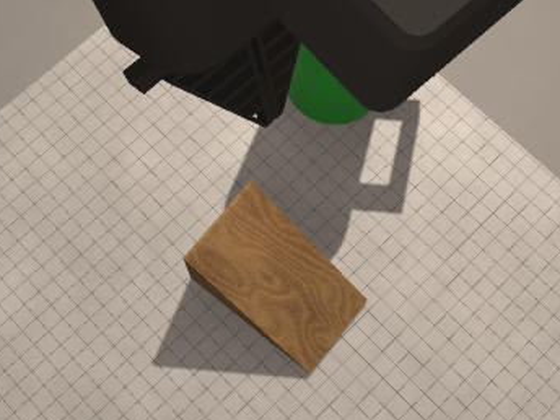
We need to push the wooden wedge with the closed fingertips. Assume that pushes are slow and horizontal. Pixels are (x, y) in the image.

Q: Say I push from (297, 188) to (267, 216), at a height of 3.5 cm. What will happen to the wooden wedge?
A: It slides, and turns counterclockwise by about 15° (seen from above).
